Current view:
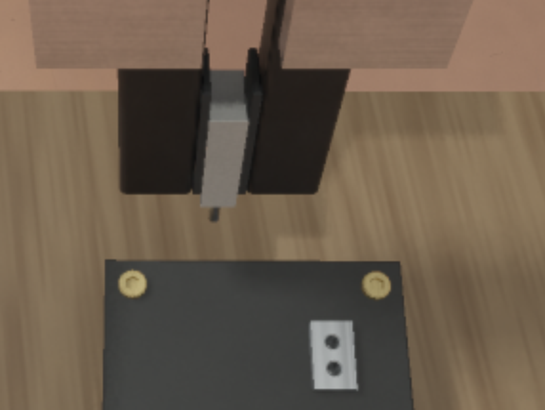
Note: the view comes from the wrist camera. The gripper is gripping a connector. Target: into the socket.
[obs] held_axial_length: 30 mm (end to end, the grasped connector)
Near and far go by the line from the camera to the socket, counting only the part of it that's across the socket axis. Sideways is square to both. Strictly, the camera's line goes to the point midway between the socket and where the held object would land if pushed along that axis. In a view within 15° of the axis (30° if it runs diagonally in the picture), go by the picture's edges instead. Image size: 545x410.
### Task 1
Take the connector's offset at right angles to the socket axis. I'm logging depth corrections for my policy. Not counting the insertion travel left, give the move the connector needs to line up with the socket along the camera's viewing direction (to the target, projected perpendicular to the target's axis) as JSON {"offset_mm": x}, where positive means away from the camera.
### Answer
{"offset_mm": -13}
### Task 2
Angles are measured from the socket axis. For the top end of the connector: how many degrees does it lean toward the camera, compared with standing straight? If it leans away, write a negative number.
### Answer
-13°
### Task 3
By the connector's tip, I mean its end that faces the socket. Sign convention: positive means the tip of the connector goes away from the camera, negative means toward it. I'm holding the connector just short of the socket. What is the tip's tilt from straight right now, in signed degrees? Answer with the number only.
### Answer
-13
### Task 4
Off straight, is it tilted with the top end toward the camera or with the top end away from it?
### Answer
Top away
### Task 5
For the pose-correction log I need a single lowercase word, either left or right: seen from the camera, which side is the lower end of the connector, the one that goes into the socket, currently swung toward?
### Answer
right
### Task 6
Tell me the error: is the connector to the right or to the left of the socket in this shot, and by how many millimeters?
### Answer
To the left, 31 millimeters
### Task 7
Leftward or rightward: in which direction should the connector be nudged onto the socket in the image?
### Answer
Rightward
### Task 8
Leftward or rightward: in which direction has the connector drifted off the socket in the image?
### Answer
Leftward
